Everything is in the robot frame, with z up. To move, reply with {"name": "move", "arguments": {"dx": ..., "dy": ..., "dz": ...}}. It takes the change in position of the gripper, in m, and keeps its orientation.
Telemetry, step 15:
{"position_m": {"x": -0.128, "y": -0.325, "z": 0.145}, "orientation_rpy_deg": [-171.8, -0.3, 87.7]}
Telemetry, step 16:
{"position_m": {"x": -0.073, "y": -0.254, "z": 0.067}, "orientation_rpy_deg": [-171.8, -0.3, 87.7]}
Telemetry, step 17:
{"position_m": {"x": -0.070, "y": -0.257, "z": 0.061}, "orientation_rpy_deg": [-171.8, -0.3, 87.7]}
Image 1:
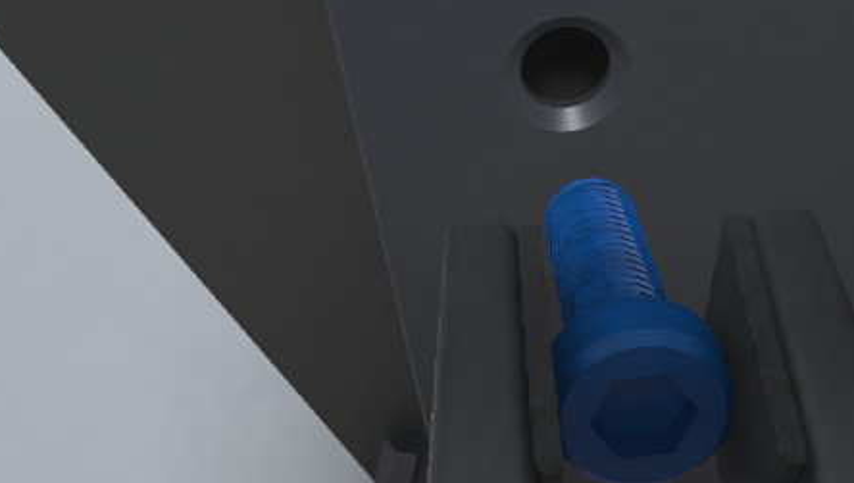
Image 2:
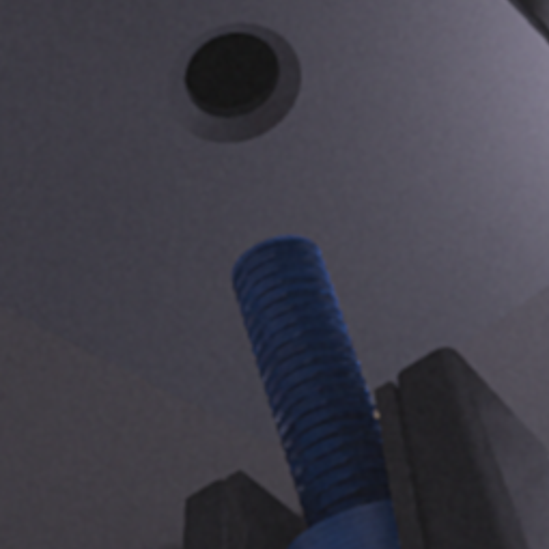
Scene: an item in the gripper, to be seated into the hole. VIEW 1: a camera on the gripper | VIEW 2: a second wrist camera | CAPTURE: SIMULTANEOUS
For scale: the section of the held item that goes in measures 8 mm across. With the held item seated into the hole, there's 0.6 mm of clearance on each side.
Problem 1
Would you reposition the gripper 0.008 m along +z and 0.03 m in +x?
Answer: {"name": "move", "arguments": {"dx": 0.030, "dy": 0.000, "dz": 0.008}}
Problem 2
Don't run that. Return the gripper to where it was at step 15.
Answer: {"name": "move", "arguments": {"dx": -0.058, "dy": -0.068, "dz": 0.084}}
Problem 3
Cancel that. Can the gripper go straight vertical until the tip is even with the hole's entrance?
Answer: {"name": "move", "arguments": {"dx": 0.000, "dy": 0.000, "dz": -0.024}}
